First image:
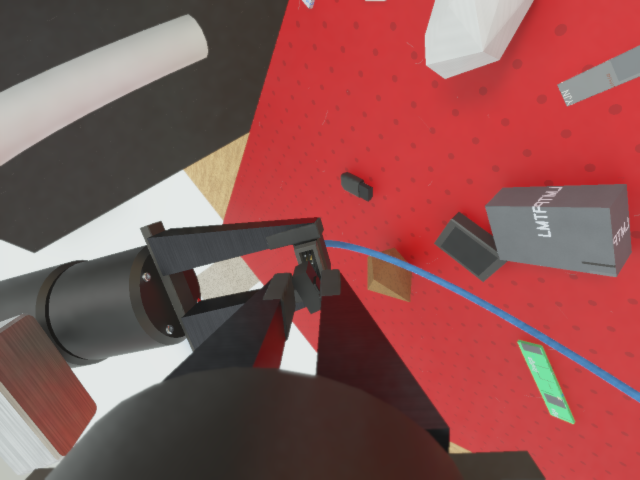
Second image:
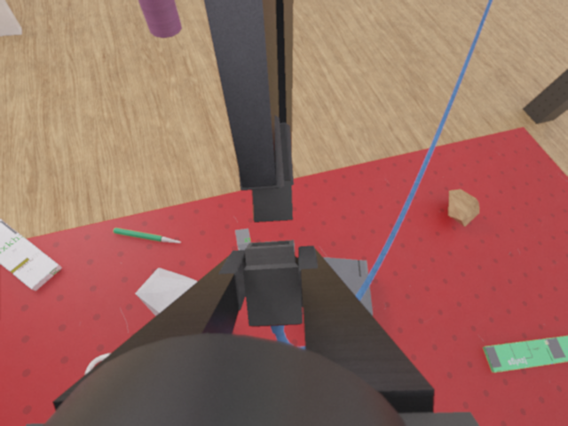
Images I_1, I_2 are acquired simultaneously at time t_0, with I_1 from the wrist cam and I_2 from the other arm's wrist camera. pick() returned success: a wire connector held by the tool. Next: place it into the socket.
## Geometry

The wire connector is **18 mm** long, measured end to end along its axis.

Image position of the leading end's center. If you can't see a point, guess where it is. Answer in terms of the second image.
(272, 220)

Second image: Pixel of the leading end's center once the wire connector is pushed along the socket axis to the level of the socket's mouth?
(274, 243)

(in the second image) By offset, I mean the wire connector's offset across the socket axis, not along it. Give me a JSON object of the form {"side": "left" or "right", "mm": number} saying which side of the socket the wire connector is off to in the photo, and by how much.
{"side": "right", "mm": 2.1}

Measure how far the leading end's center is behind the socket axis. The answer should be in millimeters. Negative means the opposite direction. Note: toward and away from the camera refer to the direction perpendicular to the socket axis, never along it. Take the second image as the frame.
-0.2

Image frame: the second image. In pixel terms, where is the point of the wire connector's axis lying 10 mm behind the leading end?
(271, 199)

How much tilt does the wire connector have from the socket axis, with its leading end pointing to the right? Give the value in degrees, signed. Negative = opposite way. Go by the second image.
-2

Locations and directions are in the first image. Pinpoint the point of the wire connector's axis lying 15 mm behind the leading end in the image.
(308, 290)

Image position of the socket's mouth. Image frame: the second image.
(270, 243)

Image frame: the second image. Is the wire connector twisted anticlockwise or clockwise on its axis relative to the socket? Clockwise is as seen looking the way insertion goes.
Anticlockwise

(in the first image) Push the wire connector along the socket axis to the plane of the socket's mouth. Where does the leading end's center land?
(311, 270)

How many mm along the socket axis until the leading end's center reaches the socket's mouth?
11.0 mm

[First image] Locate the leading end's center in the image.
(310, 277)

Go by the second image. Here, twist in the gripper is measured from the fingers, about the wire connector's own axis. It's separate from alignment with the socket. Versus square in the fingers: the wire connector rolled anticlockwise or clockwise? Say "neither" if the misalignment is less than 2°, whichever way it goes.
Anticlockwise

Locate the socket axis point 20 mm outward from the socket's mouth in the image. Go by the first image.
(307, 280)

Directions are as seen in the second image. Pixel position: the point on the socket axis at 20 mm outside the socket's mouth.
(266, 201)

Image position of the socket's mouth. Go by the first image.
(310, 266)

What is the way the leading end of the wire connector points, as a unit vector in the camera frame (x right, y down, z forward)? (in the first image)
[0.04, -0.30, 0.95]

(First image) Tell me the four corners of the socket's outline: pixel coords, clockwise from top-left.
(298, 252), (312, 249), (322, 280), (308, 284)

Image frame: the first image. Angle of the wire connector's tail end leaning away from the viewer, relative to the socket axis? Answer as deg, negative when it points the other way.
2

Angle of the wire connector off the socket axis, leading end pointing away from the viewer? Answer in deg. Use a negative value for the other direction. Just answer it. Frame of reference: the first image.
-2
